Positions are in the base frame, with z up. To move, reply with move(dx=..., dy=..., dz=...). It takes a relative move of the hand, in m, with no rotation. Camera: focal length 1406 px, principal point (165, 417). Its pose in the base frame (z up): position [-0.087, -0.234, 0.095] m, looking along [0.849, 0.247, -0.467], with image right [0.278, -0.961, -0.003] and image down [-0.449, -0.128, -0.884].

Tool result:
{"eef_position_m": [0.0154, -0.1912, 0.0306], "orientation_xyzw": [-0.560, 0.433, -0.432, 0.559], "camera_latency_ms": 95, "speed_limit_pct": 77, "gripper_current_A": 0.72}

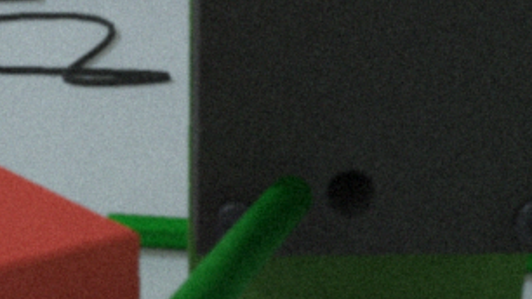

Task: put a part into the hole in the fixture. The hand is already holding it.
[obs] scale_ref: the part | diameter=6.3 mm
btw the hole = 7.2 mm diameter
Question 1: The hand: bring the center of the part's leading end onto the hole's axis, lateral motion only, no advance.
move(dx=0.0026, dy=-0.0083, dz=-0.0003)

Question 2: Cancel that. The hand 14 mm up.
move(dx=0.0000, dy=0.0000, dz=0.0140)
